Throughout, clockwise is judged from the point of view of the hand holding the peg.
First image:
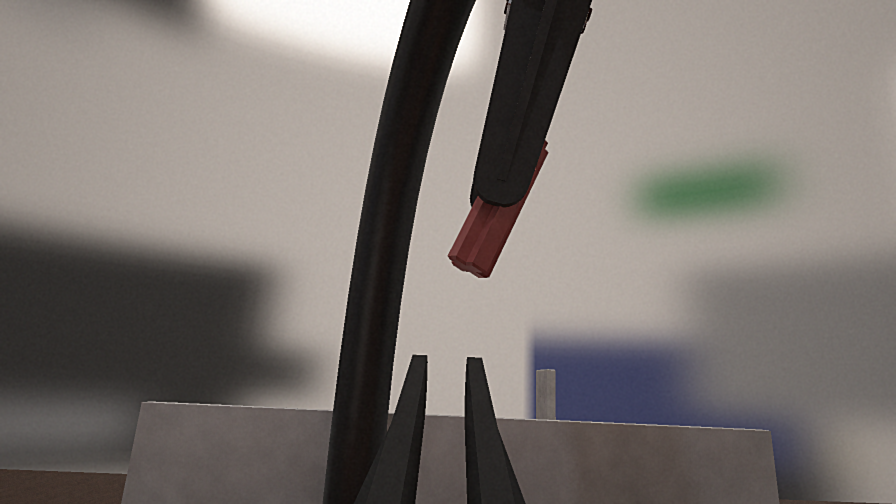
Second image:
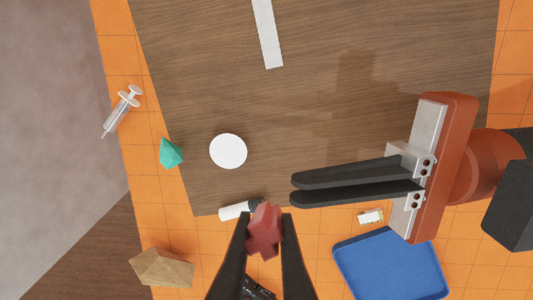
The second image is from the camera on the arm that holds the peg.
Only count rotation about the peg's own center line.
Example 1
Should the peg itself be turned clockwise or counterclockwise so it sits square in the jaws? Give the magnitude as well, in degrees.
clockwise, 29 degrees
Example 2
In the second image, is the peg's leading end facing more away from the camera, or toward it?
away
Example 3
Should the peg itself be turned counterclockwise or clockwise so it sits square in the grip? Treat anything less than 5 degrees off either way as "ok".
clockwise
